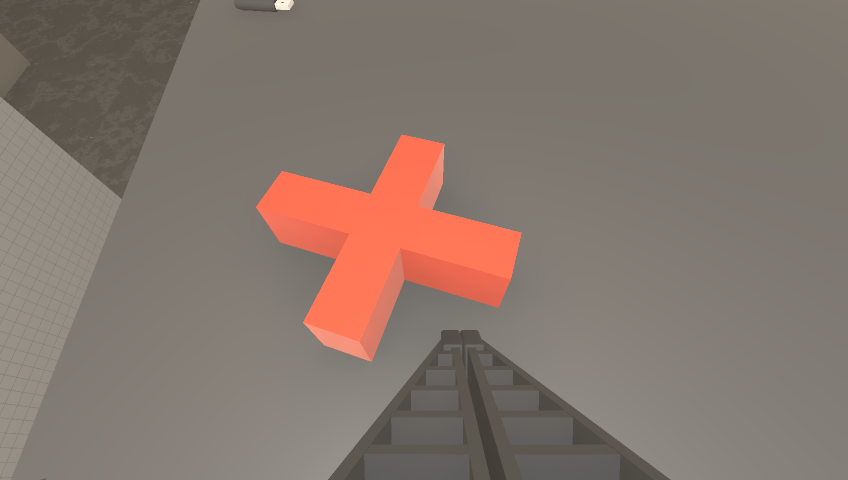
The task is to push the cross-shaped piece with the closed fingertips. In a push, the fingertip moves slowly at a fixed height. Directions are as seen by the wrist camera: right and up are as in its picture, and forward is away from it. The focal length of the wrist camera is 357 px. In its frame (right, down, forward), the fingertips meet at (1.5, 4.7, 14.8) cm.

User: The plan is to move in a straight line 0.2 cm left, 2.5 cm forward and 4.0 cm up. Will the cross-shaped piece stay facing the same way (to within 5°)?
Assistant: No
